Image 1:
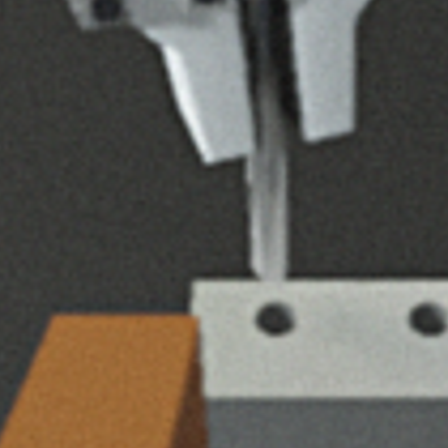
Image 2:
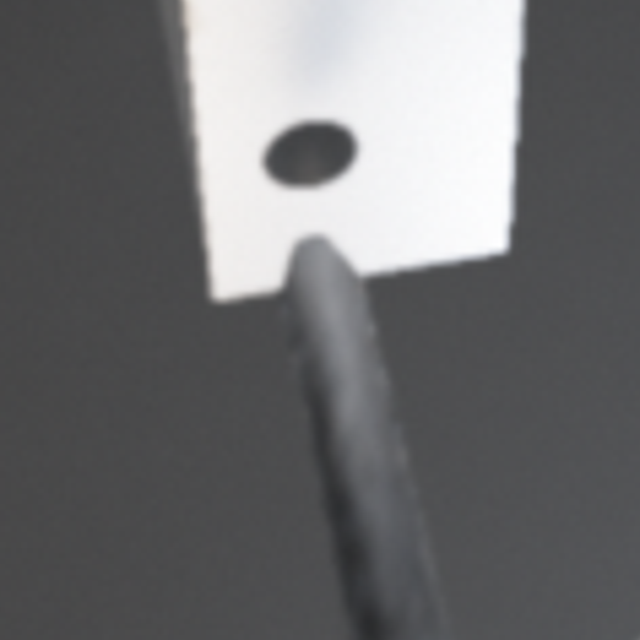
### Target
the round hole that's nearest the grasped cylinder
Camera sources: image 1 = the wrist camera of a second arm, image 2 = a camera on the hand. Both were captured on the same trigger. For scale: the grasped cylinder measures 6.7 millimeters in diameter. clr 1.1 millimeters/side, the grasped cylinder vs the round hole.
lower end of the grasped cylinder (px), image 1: [273, 279]
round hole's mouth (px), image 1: [276, 318]
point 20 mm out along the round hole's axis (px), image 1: [274, 255]
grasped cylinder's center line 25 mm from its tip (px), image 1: [267, 192]
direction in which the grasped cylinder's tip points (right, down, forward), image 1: [-0.03, 0.65, 0.76]
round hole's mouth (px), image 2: [310, 155]
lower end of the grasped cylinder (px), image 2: [311, 248]
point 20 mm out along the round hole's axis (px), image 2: [356, 330]
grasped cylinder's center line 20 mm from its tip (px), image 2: [356, 446]
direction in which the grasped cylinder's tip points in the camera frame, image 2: [-0.23, -0.63, 0.74]
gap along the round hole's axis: 10.2 mm
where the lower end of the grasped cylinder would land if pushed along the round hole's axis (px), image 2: [290, 162]
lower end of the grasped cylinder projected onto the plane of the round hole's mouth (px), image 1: [274, 311]
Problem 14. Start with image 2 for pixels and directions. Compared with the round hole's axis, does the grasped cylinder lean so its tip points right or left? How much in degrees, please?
1° right
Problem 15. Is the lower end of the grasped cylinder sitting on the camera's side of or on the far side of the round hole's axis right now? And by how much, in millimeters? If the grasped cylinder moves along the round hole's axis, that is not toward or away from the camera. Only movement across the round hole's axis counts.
0.3 mm to the far side
